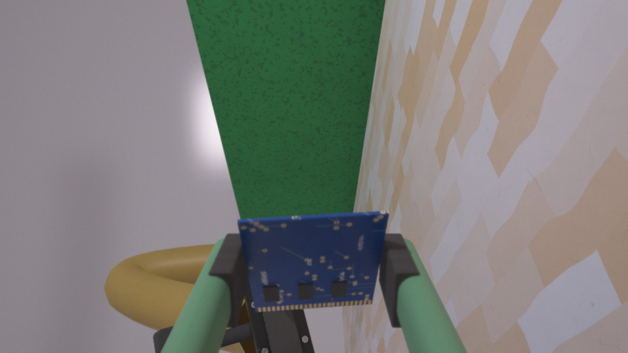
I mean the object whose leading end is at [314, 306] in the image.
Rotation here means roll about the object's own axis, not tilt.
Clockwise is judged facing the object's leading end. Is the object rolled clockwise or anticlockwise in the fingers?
Clockwise
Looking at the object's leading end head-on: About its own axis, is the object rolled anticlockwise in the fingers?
No
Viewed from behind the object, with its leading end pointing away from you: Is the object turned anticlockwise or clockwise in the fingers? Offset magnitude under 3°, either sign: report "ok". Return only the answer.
Anticlockwise
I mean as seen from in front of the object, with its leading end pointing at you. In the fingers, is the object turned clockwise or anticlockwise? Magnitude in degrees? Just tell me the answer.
4.3° clockwise
